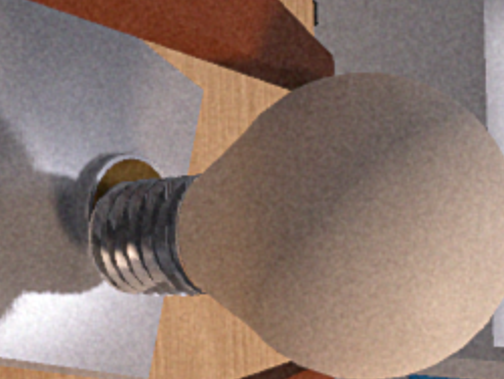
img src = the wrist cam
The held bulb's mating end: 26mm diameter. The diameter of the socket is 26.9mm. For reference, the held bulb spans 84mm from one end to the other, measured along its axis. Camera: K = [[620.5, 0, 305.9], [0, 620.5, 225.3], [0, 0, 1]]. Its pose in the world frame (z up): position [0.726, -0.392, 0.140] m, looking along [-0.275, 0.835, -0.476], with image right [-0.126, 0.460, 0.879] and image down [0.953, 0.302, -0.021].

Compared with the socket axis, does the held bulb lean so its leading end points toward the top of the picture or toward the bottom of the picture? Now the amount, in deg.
Down, 1.6°

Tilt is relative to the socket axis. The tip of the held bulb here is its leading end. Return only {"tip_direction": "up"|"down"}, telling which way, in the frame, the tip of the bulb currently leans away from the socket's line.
{"tip_direction": "down"}

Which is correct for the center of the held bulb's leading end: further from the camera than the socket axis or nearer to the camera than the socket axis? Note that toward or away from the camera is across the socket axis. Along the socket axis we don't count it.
Nearer

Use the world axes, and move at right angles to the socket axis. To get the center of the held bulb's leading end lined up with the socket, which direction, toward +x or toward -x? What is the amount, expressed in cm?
-x, 0.8 cm

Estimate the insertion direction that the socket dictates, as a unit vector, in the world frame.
[0.00, 0.00, -1.00]

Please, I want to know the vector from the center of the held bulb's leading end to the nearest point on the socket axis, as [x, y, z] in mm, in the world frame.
[-7.6, 5.2, 0.0]

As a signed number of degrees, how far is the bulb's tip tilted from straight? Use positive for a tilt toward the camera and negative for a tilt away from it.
-2.1°

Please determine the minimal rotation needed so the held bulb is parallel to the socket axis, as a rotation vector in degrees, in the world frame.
[-2, 1, 0]

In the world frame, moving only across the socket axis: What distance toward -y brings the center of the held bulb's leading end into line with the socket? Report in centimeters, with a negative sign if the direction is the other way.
-0.5
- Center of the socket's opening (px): (135,214)
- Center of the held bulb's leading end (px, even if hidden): (131,238)
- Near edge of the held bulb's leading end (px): (89,240)
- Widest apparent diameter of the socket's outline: 111 px
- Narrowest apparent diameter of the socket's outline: 80 px
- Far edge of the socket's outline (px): (172,214)
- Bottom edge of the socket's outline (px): (137,269)
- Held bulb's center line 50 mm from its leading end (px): (324,228)
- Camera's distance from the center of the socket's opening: 15.5 cm
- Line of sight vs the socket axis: 46.2°
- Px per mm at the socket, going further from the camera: 3.0
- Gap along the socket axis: 0.5 cm
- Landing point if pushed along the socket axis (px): (113,238)
